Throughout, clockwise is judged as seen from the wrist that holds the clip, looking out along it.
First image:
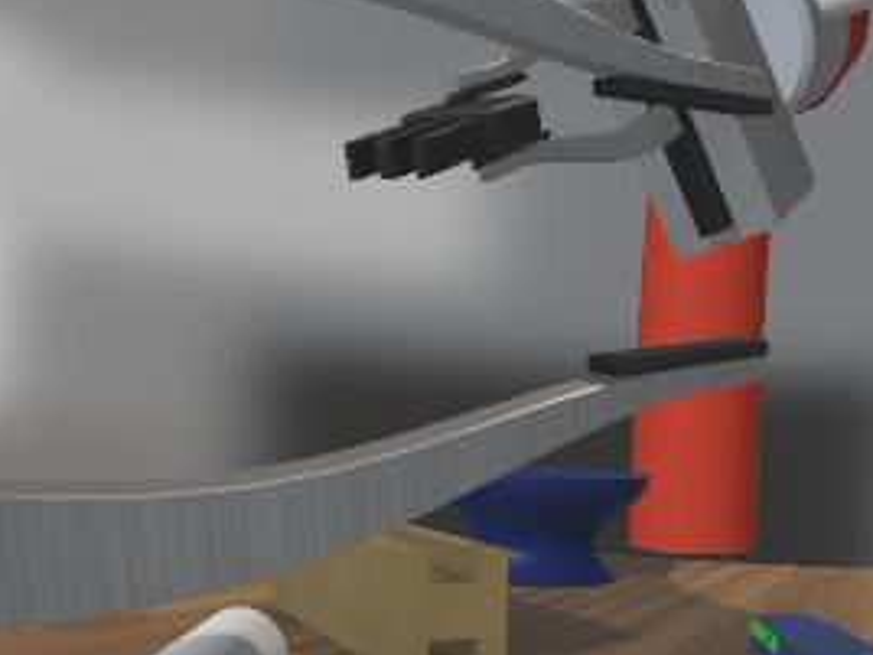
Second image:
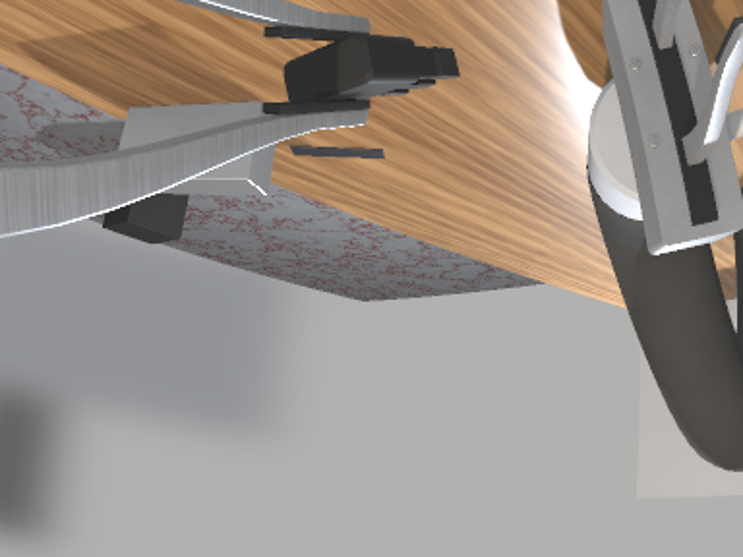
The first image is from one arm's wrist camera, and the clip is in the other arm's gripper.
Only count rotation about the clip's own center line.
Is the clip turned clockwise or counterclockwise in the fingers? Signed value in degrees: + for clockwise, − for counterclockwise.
-18

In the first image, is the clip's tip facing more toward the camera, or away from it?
toward
